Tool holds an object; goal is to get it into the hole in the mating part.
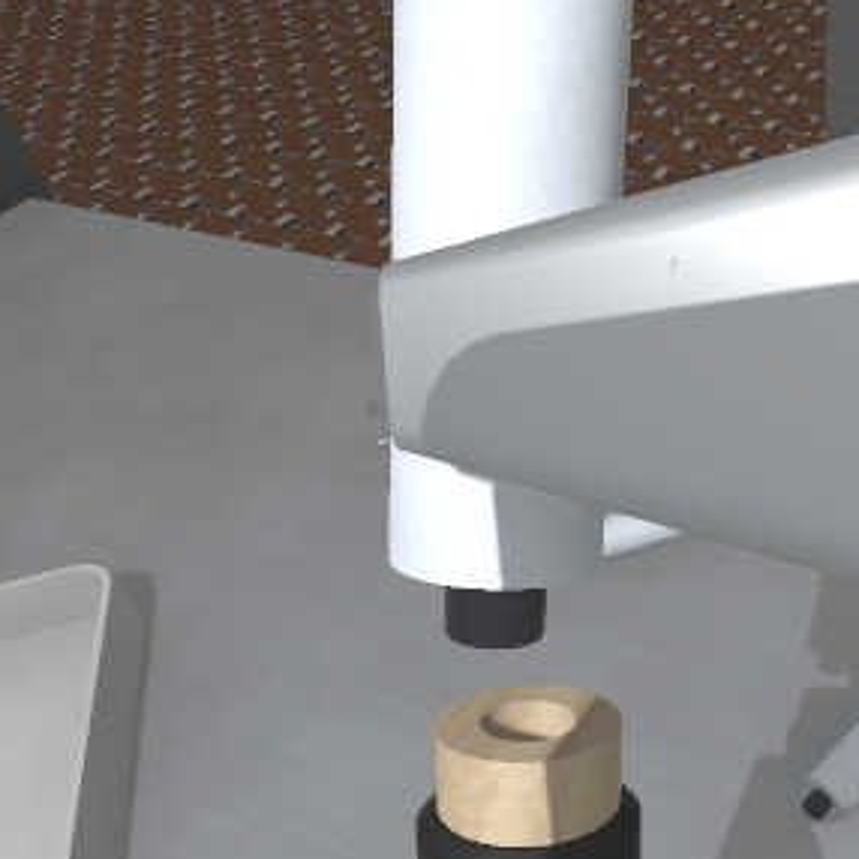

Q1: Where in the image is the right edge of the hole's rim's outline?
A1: (578, 718)

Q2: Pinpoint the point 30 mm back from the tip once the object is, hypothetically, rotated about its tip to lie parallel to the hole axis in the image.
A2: (485, 143)

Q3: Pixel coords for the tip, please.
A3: (495, 633)

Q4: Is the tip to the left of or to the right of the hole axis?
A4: left

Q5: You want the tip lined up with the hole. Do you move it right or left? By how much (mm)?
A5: right, 2.2 mm

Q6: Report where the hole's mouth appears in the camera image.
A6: (529, 720)

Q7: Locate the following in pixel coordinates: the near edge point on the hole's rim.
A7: (530, 741)

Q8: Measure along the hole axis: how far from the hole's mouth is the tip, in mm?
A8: 7.5 mm

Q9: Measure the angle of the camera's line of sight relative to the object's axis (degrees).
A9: 71 degrees

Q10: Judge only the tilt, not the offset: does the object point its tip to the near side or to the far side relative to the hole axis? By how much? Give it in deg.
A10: 0 degrees

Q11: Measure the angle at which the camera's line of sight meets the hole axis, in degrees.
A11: 66 degrees

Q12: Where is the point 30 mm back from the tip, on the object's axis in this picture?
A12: (510, 145)

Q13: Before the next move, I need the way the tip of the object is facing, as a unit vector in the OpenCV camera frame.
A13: [-0.07, 0.97, 0.22]

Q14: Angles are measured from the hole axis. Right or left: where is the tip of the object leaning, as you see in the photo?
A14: left

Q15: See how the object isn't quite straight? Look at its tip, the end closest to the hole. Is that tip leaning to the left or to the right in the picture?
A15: Left

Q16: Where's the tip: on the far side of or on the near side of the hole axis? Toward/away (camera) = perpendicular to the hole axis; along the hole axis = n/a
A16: near side

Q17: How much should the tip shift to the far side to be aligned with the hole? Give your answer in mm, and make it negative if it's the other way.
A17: 3.0
